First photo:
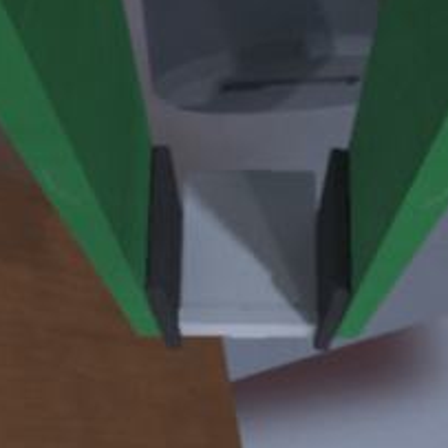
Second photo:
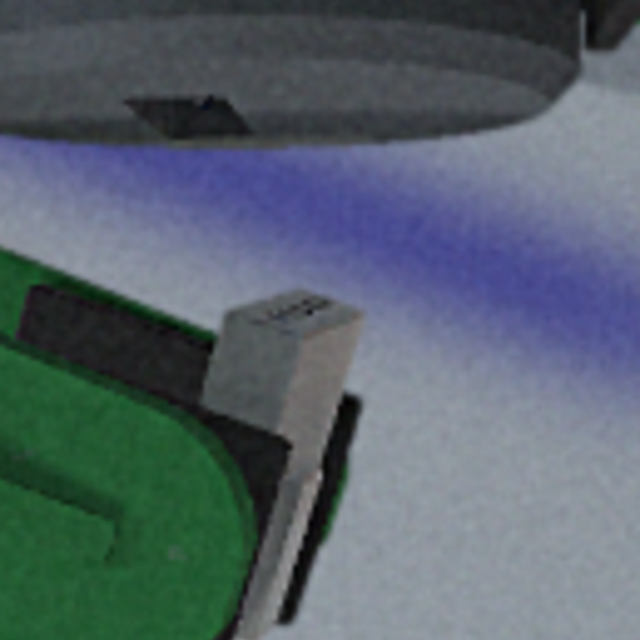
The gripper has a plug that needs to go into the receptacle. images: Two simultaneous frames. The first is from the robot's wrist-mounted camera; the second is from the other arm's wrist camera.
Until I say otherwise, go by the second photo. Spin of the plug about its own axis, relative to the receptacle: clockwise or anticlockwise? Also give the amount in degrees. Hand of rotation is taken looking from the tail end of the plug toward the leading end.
anticlockwise, 8.7°
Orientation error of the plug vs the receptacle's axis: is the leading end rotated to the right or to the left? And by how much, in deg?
right, 16.9°
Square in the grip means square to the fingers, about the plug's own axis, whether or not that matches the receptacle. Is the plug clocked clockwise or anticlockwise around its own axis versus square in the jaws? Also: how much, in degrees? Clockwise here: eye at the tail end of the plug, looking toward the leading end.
0.0°
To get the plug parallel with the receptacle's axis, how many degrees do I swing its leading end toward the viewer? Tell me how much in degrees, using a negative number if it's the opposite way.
-12.5
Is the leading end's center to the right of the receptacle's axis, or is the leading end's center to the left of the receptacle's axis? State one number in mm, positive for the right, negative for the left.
+7
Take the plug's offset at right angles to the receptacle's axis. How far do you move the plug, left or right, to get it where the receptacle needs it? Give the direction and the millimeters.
7 mm left
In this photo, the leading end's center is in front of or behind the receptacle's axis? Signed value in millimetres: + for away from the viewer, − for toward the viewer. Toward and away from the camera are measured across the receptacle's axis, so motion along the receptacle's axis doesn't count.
+5
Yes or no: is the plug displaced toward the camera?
No
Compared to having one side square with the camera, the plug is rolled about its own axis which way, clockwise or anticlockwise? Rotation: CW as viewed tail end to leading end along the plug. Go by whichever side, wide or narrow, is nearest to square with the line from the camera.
anticlockwise
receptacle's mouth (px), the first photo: (290, 83)
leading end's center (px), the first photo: (249, 177)
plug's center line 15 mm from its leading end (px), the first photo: (248, 277)
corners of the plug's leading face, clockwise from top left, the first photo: (183, 169), (316, 170), (313, 187), (186, 185)
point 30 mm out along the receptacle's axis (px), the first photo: (314, 299)
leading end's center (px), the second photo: (301, 309)
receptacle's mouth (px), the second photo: (193, 119)
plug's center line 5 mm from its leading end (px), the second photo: (279, 380)
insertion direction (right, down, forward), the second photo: [-0.01, -1.00, -0.06]
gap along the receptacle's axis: 12 mm
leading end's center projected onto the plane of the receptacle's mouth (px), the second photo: (300, 129)
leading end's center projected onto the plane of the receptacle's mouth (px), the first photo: (240, 95)
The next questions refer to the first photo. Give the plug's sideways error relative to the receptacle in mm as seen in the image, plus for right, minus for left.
-7 mm
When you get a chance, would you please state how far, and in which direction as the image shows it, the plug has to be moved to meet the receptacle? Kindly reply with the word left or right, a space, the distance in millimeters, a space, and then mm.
right 7 mm
